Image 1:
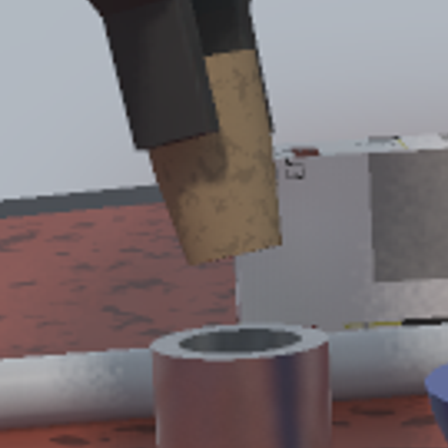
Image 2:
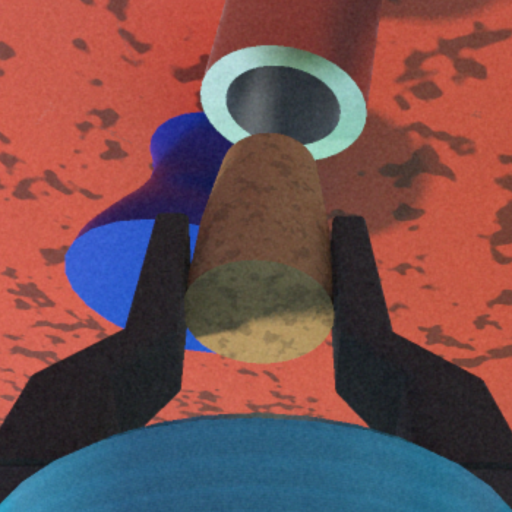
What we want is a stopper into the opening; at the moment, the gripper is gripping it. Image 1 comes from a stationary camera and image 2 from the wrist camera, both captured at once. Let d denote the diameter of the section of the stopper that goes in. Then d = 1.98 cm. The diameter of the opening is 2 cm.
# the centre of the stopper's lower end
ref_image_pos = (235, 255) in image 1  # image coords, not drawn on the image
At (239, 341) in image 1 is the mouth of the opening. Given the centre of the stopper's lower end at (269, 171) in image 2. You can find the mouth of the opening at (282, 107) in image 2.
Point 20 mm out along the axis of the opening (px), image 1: (233, 219)
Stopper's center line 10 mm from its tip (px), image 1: (221, 195)
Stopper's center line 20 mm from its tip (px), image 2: (262, 256)
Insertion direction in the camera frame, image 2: [0.16, -0.80, 0.57]
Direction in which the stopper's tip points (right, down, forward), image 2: [0.04, -0.66, 0.75]
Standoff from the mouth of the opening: 14.1 mm
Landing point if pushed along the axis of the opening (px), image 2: (282, 107)
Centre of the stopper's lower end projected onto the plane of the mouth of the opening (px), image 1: (239, 341)
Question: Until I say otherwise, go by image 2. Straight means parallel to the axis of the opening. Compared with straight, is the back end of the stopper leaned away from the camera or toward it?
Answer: Toward the camera
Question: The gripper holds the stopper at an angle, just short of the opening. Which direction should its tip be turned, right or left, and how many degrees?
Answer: Right, 5 degrees
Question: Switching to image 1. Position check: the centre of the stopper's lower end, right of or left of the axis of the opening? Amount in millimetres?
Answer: 0.0 mm
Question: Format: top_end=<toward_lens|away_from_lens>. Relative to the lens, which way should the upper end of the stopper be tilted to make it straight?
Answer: top_end=toward_lens
